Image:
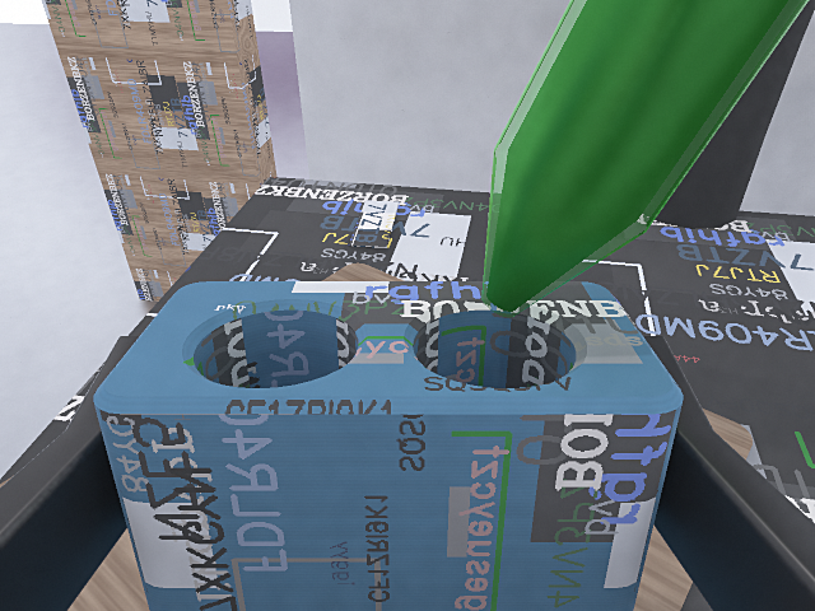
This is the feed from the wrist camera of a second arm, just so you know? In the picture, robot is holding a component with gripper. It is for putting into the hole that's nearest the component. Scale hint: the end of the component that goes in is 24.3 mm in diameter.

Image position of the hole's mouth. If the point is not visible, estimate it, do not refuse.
(494, 337)
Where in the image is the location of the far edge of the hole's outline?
(496, 303)
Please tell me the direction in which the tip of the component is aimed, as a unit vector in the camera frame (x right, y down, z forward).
[-0.39, 0.77, 0.50]
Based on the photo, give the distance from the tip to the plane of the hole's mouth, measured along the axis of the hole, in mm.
3.1 mm
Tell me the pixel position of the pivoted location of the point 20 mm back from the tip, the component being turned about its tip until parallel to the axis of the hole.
(507, 181)
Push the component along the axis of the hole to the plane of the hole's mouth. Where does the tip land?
(497, 322)
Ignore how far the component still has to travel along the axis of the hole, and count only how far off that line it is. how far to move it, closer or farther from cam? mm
closer, 5.2 mm
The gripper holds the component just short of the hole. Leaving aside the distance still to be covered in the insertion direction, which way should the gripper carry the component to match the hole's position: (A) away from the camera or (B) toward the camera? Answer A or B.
B
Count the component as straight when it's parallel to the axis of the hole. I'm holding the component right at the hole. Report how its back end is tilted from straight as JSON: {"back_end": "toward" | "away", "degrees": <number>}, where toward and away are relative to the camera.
{"back_end": "toward", "degrees": 3}
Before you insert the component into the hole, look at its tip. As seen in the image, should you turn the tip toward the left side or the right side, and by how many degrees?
The right side, 24 degrees
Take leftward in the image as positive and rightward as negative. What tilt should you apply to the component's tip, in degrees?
-24°
